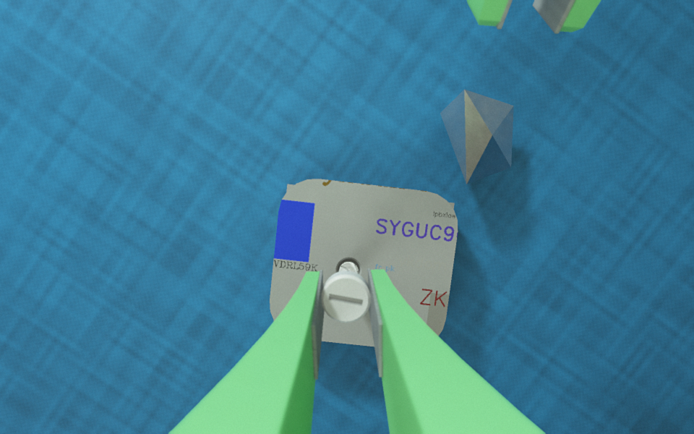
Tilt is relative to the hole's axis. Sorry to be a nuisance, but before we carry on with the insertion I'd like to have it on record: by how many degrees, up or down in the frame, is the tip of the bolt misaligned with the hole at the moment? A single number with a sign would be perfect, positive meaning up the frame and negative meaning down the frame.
+2°

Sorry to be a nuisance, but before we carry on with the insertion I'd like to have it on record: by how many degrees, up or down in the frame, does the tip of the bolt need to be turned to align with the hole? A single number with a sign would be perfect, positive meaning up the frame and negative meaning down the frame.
-2°

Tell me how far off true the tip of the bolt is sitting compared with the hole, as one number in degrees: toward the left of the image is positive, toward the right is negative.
-2°

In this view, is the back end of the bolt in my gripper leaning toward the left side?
Yes
